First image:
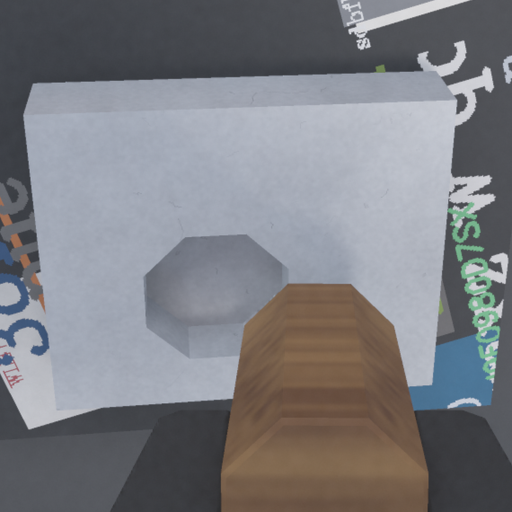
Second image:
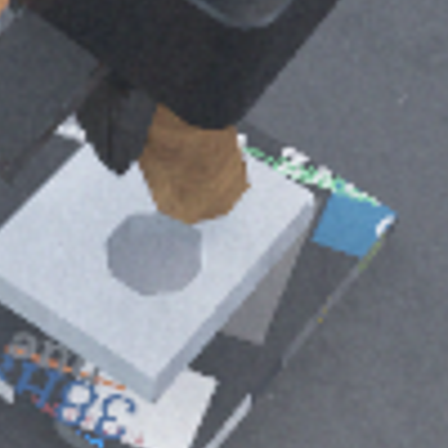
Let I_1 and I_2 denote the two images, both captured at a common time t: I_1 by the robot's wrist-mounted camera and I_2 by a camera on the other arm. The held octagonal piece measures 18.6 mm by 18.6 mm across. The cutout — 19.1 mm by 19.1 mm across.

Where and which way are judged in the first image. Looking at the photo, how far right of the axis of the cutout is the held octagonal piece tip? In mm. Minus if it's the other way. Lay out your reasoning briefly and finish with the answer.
Leading end at (319, 352), cutout at (217, 298)
Gap along the axis ≈ 11.1 mm
Pushed straight in, it lands at (307, 303)
Its miss has a component of 87.7 px right
Scale that way ≈ 7.46 px/mm
Offset = 87.7 / 7.46 = 11.8 mm
=> 11.8
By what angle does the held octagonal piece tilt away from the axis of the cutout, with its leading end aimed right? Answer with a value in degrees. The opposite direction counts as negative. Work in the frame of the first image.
6
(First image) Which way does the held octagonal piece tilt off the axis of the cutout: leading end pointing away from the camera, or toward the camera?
Away
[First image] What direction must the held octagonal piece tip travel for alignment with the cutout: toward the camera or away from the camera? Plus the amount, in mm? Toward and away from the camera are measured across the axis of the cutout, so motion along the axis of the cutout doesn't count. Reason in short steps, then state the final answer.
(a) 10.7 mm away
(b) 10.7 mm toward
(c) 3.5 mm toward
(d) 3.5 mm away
The first image: leading end at (319, 352), cutout at (217, 298)
The second image: leading end at (201, 184), cutout at (155, 252)
Let g be the gap along the axis, d the offset away from the first image's camera, and s the offset to the right in the first image
s ≈ 11.7 mm
In the first image it looks 8.1 mm out along the axis: 0.54 g + 0.84 d - 0.07 s = 8.1
In the second image it looks 13.4 mm out along the axis: 0.54 g - 0.4 d + 0.75 s = 13.4
Solving: g = 11.1 mm, d = 3.5 mm
=> c
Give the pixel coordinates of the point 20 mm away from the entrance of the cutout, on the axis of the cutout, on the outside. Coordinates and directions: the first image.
(226, 392)
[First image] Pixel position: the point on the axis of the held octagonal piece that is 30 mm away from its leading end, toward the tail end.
(323, 475)
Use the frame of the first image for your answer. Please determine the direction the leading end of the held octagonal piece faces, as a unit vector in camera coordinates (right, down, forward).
[0.01, -0.22, 0.98]
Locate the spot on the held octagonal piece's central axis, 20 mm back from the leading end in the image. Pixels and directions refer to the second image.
(177, 121)
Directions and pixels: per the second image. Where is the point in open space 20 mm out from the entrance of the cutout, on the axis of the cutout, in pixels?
(157, 194)
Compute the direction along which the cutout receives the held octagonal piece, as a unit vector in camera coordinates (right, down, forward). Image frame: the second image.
[-0.07, 0.57, 0.82]
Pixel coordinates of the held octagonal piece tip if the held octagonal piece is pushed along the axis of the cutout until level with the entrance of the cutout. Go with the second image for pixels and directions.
(199, 216)
